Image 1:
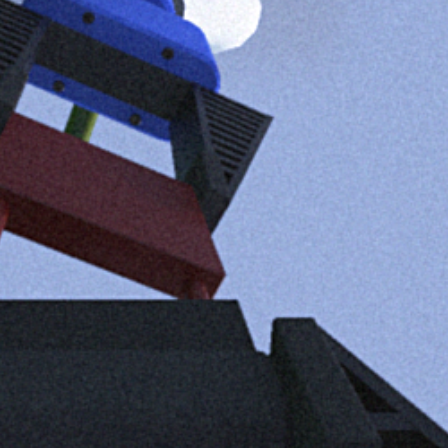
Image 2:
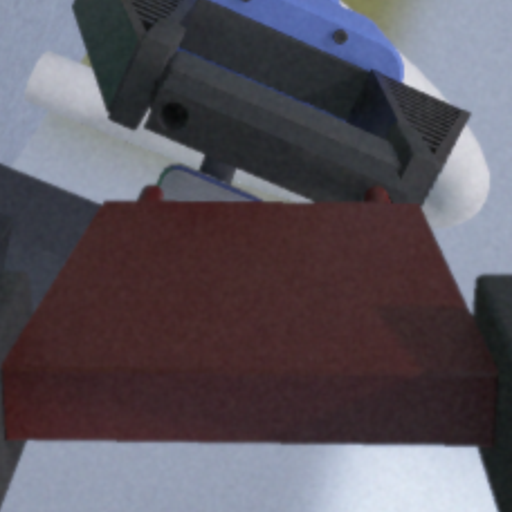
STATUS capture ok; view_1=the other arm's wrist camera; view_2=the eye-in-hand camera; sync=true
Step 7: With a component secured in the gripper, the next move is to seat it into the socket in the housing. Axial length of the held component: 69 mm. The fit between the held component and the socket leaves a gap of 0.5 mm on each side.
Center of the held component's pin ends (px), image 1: (97, 284)
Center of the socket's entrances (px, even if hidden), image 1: (95, 320)
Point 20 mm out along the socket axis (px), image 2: (277, 198)
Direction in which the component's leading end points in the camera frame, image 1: [0.01, 0.29, -0.96]
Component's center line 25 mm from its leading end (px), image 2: (260, 247)
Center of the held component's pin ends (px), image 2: (263, 195)
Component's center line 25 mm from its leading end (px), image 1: (97, 227)
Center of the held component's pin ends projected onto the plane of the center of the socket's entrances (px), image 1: (97, 286)
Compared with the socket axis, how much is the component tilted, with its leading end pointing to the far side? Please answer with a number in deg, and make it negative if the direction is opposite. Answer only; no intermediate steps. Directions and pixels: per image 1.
0
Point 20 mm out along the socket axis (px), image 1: (96, 268)
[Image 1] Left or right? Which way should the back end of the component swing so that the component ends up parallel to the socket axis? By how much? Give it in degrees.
Right, 1°
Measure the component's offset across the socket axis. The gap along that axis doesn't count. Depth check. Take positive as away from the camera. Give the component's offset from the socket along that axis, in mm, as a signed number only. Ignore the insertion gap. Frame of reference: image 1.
-7.1
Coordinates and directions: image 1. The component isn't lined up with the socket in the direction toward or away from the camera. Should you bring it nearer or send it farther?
Farther
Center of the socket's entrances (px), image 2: (276, 161)
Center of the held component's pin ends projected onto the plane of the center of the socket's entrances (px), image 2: (263, 194)
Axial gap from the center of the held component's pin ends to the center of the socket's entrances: 0.4 mm
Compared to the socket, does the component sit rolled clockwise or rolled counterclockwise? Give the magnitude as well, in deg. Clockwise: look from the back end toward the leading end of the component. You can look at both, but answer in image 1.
Counterclockwise, 24°
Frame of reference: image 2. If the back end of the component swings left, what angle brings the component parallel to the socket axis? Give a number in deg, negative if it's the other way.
-1
